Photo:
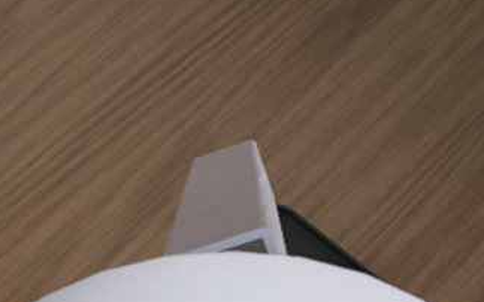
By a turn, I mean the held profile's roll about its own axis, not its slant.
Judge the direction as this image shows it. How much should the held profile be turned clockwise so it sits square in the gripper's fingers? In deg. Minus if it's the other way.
19
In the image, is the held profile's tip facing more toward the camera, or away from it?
Away
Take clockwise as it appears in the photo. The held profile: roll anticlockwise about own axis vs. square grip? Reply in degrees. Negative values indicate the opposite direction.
19
